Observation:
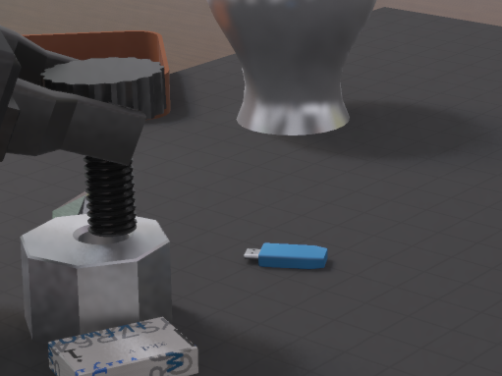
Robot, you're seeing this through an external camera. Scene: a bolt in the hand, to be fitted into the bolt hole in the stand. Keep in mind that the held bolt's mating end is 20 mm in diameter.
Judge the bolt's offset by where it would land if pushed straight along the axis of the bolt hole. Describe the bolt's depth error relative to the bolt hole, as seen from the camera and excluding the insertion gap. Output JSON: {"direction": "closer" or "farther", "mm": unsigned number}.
{"direction": "closer", "mm": 4}

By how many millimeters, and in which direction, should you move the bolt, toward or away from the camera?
4 mm away from the camera

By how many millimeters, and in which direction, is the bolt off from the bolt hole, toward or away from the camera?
4 mm toward the camera

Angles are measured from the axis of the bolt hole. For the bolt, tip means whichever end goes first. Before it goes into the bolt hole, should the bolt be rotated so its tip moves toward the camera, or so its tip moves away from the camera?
It should be rotated so its tip moves away from the camera.

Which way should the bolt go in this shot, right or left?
It should go left.

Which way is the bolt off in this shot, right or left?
It's off to the right.
